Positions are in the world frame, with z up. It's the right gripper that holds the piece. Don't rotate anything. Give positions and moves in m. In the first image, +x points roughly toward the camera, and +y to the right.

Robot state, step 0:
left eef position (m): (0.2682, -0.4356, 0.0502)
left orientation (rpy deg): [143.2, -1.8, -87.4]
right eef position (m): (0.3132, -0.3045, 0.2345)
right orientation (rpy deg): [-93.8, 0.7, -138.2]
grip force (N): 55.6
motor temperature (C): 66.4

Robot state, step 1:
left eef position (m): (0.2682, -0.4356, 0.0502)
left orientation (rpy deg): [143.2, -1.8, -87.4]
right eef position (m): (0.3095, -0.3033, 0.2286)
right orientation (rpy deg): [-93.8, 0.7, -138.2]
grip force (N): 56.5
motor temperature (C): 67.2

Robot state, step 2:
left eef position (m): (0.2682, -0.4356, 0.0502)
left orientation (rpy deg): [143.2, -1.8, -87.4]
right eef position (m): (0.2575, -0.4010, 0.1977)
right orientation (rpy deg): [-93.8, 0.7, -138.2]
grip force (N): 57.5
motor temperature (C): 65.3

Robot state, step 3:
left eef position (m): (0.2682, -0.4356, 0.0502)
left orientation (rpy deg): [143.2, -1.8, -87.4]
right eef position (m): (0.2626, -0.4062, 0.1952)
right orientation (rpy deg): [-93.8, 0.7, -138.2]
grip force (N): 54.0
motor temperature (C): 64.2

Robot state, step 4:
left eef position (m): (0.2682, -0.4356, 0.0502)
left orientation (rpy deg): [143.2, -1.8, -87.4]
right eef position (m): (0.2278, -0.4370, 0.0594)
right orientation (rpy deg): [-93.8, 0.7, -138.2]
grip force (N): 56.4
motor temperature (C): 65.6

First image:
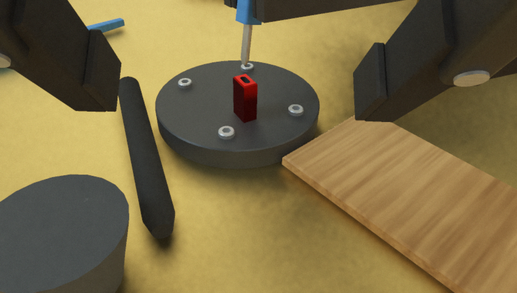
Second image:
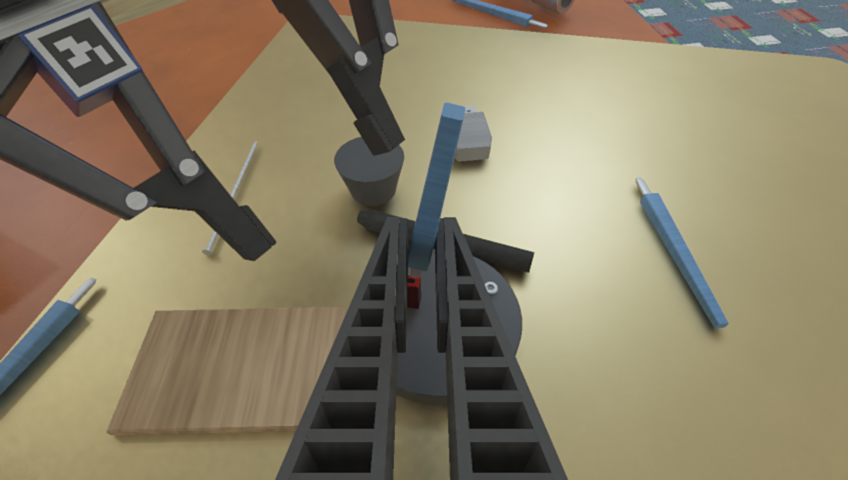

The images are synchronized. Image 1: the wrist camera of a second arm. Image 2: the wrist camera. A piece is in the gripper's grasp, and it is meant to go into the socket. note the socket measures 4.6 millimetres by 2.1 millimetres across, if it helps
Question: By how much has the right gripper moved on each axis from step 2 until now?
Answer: (-0.0297, -0.0360, -0.1383)
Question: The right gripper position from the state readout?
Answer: (0.2278, -0.4370, 0.0594)
